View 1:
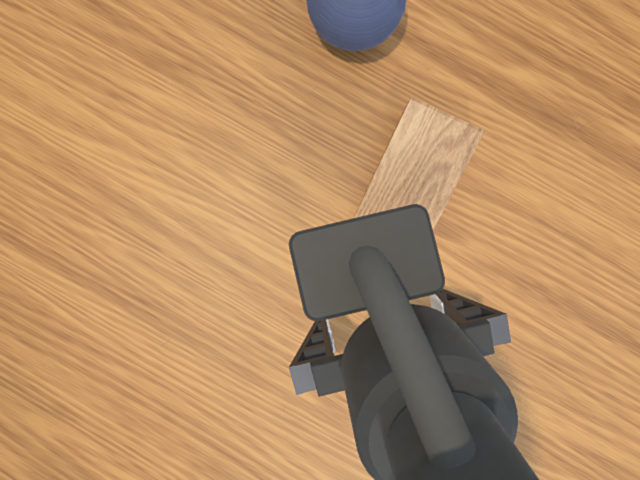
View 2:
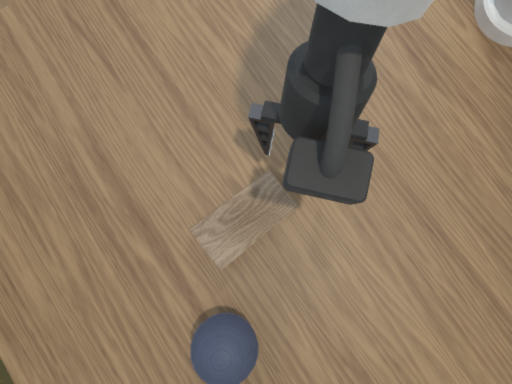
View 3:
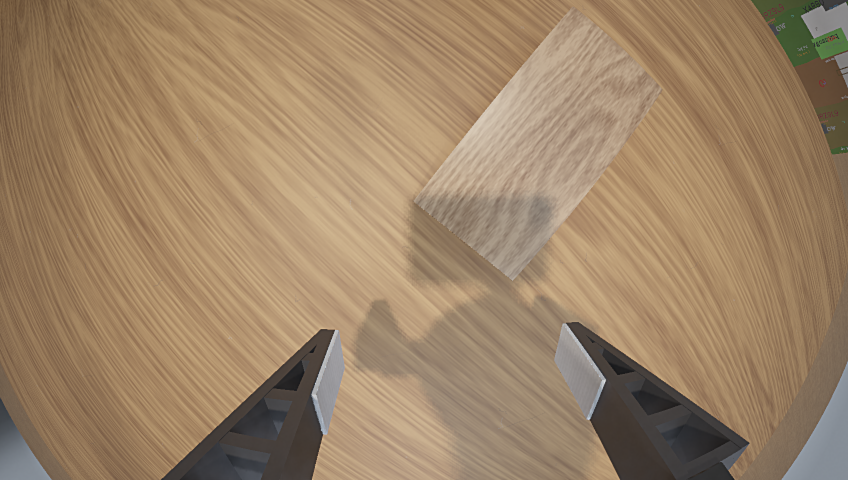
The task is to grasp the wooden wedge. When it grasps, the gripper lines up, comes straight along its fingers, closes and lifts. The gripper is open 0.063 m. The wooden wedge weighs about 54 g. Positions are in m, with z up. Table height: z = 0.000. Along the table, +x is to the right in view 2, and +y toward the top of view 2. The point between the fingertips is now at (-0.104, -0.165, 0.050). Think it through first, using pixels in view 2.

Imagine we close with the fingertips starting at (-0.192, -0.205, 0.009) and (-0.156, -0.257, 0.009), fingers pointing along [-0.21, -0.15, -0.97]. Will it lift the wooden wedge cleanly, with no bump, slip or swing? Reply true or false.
Open fingertips: (218, 201) and (250, 249)
Their height above the table: 0.009 m
Way in: clear.
The fingers overlap it by 0.011 m from their tips.
Width at the pads: 0.053 m
Once gripped, the pads press on it about 5° from head-on.
Weight: about 54 g
Center of mass: (235, 226)
The pads can hold that.
Answer: true
